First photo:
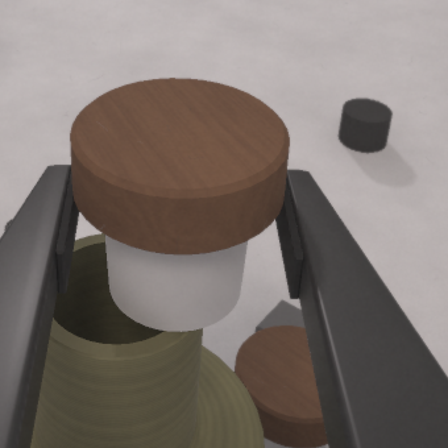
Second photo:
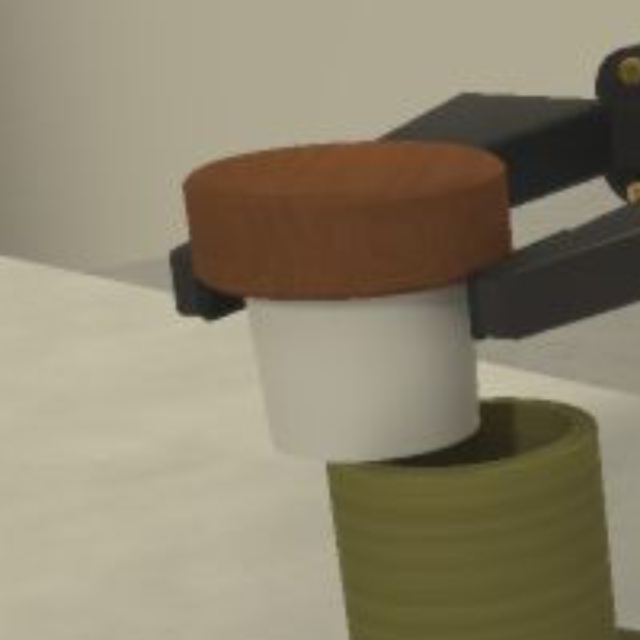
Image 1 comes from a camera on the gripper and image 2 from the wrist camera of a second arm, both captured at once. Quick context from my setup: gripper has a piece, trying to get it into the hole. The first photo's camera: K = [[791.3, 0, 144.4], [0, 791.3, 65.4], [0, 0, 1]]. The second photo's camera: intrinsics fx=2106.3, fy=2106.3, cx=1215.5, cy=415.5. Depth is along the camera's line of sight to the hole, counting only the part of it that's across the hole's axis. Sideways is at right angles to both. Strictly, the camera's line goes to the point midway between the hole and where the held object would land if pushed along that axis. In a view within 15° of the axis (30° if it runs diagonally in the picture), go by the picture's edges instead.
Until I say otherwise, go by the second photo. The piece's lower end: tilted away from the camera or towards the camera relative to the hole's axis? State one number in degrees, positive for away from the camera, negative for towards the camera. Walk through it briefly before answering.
Lower end at (377, 430)
30 mm back along its center line: (351, 201)
If it were straight, that would be at (348, 201)
The difference has a component of 0.5 px towards the camera
At about 1.48 px/mm, that's 0.5 / 1.48 = 0.3 mm
Its upper end leans asin(0.3 / 30) = 1° that way, so its lower end points away from the camera
Final answer: 1
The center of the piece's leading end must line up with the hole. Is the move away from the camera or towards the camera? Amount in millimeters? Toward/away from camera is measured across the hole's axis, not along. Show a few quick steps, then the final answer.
The second photo: lower end at (377, 430), hole at (463, 433)
The first photo: lower end at (174, 281), hole at (116, 288)
Let g be the gap along the axis, d the offset away from the second photo's camera, and s the offset to the right in the second photo
s ≈ -10.2 mm
In the second photo it looks 1.5 mm out along the axis: 0.96 g + 0.29 d + 0.01 s = 1.5
In the first photo it looks 1.2 mm out along the axis: 0.73 g - 0.59 d - 0.35 s = 1.2
Solving: g = 0.3 mm, d = 4.4 mm
Final answer: towards, 4.4 mm
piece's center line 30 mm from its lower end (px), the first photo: (179, 149)
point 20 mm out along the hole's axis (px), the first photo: (117, 202)
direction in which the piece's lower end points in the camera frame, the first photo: [-0.01, 0.89, 0.46]
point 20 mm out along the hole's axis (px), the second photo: (445, 282)
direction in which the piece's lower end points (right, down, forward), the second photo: [-0.01, 0.95, 0.30]
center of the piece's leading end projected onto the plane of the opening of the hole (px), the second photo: (377, 433)
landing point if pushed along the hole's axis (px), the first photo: (174, 283)
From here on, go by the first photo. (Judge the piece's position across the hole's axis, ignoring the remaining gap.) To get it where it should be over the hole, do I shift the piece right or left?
left
